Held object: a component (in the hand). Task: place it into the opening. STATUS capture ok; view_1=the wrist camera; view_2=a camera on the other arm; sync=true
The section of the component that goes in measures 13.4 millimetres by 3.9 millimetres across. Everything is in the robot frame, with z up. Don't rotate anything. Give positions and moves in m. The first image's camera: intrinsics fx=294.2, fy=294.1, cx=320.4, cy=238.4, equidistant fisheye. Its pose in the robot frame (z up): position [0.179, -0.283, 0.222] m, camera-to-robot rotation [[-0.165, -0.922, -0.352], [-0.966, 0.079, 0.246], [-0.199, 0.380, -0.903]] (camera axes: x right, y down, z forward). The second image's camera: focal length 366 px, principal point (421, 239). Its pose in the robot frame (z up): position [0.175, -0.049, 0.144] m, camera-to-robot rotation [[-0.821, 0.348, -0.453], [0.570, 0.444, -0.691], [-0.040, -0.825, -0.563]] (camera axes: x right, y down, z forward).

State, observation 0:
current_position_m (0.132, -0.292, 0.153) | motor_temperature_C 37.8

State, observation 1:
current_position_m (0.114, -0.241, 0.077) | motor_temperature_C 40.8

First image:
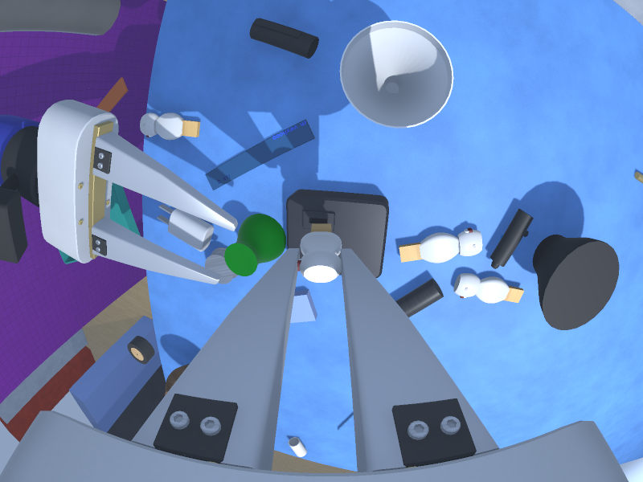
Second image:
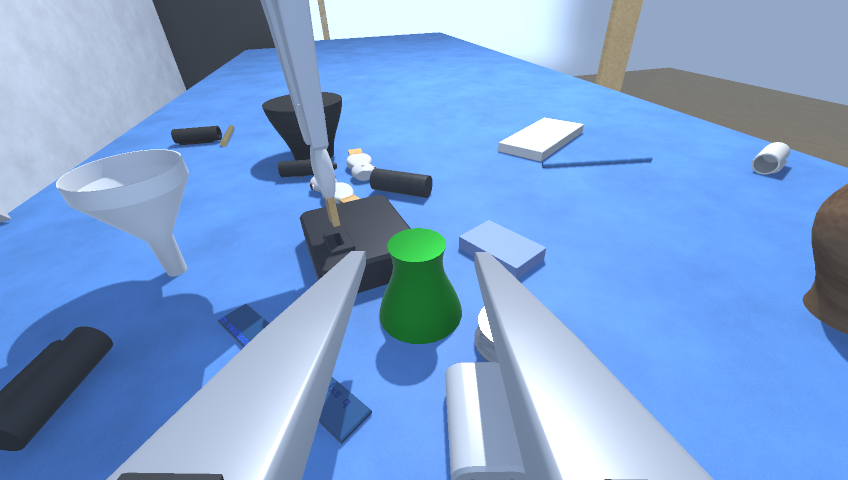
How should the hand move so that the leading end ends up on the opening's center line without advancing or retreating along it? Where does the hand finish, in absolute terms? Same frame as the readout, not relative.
(0.115, -0.237, 0.077)

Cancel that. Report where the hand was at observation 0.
(0.132, -0.292, 0.153)
